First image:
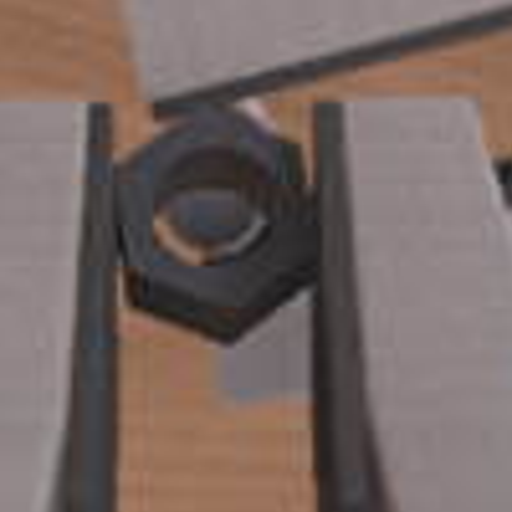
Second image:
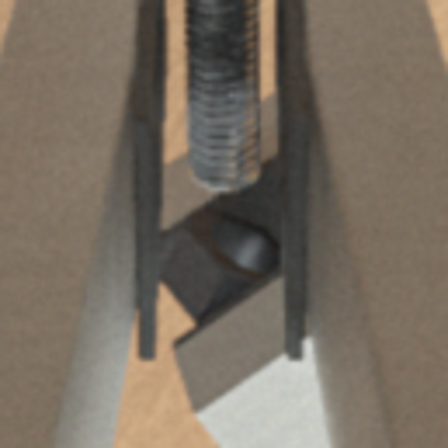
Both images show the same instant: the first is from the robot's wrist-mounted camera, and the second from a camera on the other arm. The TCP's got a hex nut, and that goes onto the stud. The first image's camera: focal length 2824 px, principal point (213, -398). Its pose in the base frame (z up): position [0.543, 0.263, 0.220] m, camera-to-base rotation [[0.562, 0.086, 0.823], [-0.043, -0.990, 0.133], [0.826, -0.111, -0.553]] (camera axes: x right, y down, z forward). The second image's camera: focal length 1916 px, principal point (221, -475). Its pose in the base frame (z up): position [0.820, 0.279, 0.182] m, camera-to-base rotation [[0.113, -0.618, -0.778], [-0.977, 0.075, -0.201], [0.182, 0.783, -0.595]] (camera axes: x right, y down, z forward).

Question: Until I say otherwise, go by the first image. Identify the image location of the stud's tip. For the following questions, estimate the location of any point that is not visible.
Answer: (212, 199)

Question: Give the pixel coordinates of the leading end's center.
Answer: (211, 247)

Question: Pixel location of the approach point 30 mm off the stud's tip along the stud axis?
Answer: (211, 251)

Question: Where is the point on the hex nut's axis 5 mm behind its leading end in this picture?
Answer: (216, 206)

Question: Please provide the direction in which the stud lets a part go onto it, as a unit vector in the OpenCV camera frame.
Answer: [0.00, 0.13, 0.99]

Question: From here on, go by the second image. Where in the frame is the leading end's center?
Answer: (246, 247)

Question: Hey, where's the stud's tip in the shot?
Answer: (224, 168)

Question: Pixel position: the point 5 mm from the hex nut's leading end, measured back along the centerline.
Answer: (219, 300)

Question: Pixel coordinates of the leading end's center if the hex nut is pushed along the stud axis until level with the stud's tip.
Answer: (246, 164)

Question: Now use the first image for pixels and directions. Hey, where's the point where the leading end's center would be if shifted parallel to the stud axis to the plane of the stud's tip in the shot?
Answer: (211, 233)

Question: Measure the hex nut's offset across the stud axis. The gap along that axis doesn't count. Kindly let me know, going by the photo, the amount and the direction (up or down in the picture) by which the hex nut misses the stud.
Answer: Down, 2 mm

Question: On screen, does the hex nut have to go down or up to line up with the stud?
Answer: Up

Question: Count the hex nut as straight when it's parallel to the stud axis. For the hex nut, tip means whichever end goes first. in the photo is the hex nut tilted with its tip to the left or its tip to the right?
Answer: left

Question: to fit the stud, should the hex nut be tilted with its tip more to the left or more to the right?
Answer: right

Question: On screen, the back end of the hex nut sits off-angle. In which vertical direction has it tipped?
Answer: Up
